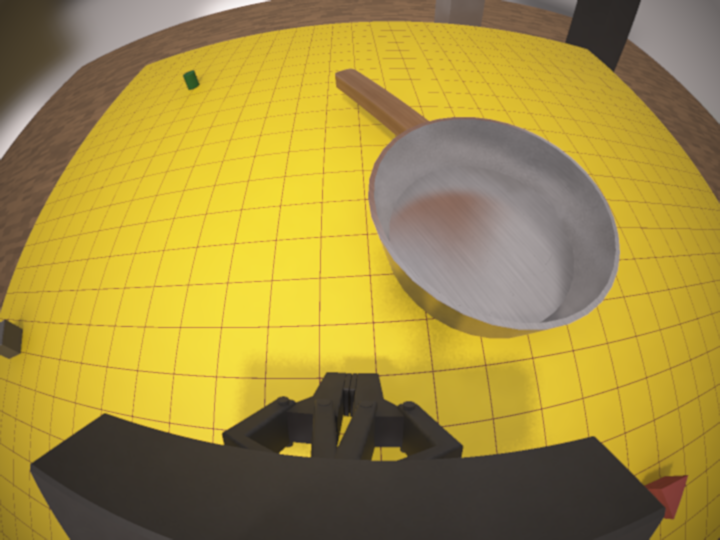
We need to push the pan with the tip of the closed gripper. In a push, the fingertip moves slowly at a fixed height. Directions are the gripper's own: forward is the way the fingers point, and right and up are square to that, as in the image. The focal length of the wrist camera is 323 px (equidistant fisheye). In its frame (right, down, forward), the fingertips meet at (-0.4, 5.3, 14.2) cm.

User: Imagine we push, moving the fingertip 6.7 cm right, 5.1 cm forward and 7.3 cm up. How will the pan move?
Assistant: It slides along with almost no turn.

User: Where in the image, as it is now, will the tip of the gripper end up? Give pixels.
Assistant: (472, 229)

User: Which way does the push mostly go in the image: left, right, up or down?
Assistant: up

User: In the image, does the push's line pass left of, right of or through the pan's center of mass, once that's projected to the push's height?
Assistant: Through it
